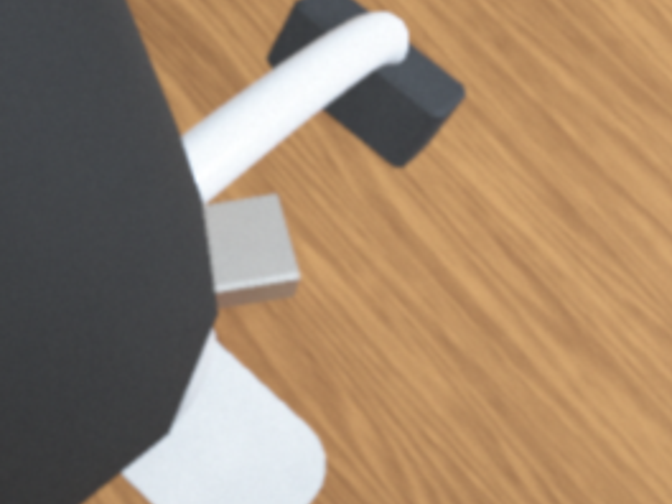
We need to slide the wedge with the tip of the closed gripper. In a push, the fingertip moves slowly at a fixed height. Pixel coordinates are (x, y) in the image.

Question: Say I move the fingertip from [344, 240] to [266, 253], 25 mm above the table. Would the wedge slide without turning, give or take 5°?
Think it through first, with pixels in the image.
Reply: In the image, it goes mostly left.
The center of mass is at [234, 261]. Projected to the push's height, it's at [233, 256].
The push's line passes through the center of mass.
Pushing left, through the center of mass, slides it with almost no turn.
Answer: Yes
